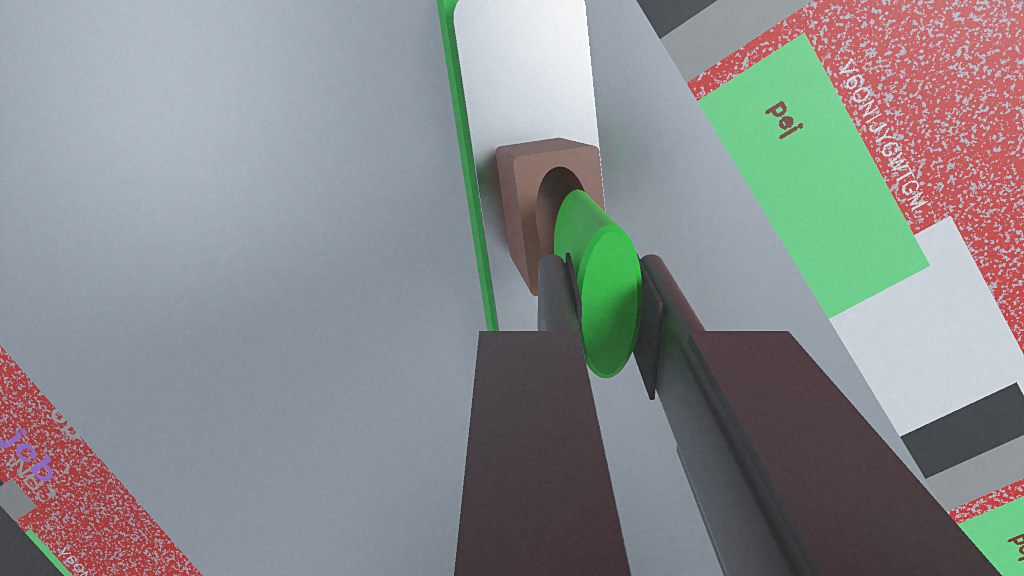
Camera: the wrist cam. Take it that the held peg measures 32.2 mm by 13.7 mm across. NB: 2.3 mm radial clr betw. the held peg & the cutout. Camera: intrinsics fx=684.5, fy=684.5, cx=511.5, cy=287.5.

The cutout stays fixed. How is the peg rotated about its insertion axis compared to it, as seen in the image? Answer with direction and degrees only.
clockwise 8 degrees

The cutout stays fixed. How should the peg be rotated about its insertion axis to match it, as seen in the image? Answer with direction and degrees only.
counterclockwise 8 degrees

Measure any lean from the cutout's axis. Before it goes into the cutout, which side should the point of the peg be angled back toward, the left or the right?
It should be angled back toward the left.

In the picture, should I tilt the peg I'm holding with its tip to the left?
Yes

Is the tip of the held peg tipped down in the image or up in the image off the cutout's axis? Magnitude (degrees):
1 deg down

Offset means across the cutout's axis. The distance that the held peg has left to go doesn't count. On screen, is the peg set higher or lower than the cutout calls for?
lower

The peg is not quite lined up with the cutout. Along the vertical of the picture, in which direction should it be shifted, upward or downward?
Upward
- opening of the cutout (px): (564, 222)
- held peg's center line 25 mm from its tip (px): (584, 258)
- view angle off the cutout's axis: 15 deg
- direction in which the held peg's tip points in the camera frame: [0.00, -0.24, 0.97]
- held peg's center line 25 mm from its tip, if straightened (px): (595, 260)
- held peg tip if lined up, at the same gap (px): (575, 232)
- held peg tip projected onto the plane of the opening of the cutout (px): (564, 231)
